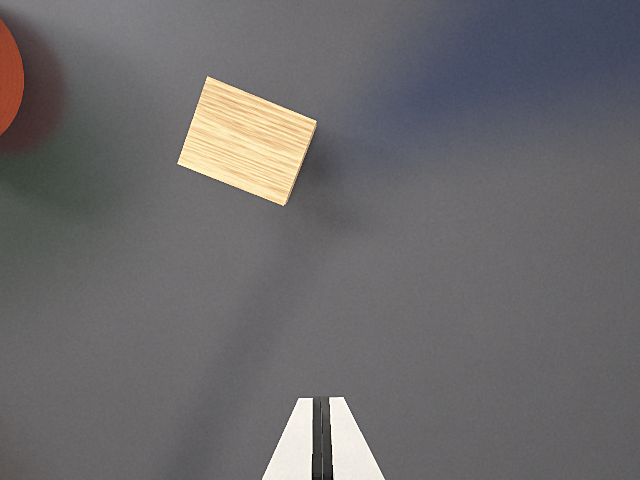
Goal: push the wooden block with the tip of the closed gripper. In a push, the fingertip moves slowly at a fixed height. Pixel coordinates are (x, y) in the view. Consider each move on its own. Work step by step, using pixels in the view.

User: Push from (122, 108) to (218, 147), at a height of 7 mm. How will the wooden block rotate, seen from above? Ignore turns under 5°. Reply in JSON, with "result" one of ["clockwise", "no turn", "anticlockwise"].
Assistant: Center of mass: (250, 143)
Looking along the push, its line passes 9 mm right of the center of mass.
Pushing on the right turns it counterclockwise.
Answer: {"result": "anticlockwise"}

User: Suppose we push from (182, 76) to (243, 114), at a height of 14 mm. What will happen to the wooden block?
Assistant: Center of mass: (250, 143)
Looking along the push, its line passes 12 mm left of the center of mass.
Pushing on the left turns it clockwise.
Answer: It slides, and turns clockwise by about 15° (seen from above).

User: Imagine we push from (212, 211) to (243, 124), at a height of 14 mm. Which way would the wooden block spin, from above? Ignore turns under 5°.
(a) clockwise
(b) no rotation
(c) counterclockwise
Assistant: Center of mass: (250, 143)
Looking along the push, its line passes 7 mm left of the center of mass.
Pushing on the left turns it clockwise.
Answer: a

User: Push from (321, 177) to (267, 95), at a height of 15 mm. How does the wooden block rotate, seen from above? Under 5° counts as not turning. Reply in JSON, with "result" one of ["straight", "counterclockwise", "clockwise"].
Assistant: Center of mass: (250, 143)
Looking along the push, its line passes 23 mm right of the center of mass.
Pushing on the right turns it counterclockwise.
Answer: {"result": "counterclockwise"}

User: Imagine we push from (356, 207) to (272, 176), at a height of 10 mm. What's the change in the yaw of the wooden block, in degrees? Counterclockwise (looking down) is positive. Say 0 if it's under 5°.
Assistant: Center of mass: (250, 143)
Looking along the push, its line passes 14 mm left of the center of mass.
Pushing on the left turns it clockwise.
Answer: -12

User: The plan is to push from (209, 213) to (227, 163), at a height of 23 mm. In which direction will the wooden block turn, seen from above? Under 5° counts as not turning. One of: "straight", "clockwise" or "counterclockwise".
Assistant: Center of mass: (250, 143)
Looking along the push, its line passes 7 mm left of the center of mass.
Pushing on the left turns it clockwise.
Answer: clockwise
